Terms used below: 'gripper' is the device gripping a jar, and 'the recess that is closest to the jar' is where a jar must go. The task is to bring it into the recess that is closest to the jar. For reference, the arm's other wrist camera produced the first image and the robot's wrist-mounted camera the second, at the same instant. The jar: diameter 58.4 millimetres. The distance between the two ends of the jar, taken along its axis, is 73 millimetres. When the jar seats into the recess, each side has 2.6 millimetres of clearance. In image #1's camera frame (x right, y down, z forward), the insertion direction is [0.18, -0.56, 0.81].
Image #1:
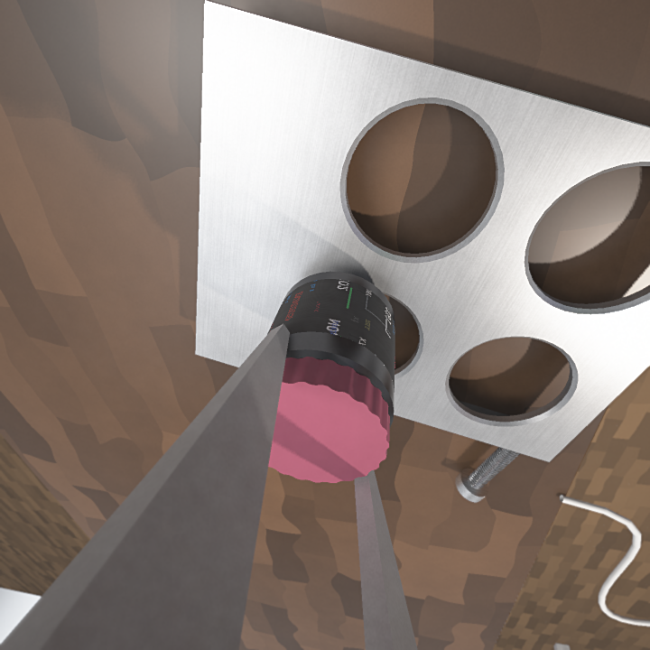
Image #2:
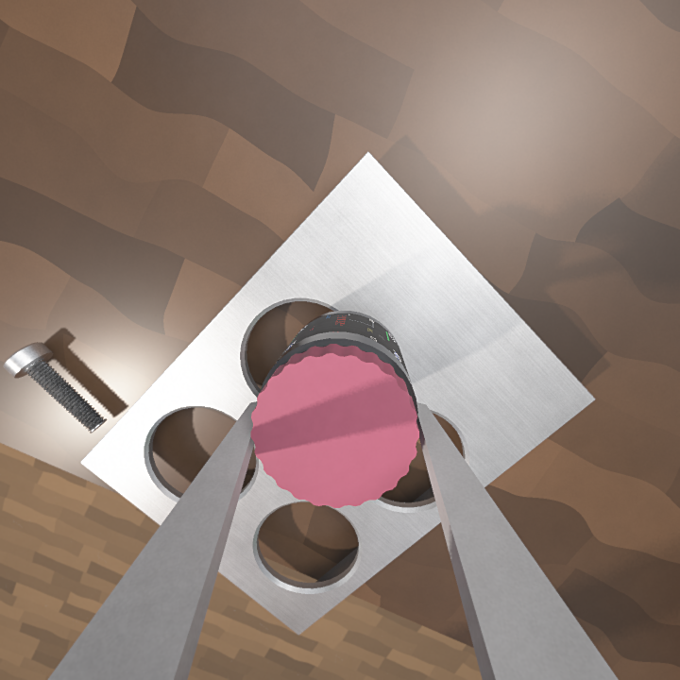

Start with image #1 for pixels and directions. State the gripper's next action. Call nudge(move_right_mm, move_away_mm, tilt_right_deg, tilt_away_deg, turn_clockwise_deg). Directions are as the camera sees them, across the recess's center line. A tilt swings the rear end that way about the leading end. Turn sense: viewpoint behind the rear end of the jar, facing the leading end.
nudge(15.1, 17.7, -2, -1, 0)
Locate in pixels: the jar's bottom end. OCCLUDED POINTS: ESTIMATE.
(337, 320)
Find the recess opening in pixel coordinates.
(361, 341)
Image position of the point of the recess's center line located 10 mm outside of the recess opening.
(359, 352)
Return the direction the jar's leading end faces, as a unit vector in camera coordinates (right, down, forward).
[0.16, -0.58, 0.80]
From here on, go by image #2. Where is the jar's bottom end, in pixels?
(344, 366)
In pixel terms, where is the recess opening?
(302, 360)
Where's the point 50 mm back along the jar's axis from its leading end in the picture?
(338, 406)
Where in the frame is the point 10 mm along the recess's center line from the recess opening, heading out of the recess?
(299, 365)
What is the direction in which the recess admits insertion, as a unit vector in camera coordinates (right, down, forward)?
[0.03, -0.24, 0.97]
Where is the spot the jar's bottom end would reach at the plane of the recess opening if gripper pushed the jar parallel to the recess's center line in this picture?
(345, 359)
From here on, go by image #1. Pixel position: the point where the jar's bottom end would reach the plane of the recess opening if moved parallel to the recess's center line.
(340, 309)
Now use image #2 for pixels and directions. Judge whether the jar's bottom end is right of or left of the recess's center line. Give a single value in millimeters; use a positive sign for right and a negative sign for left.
22.6
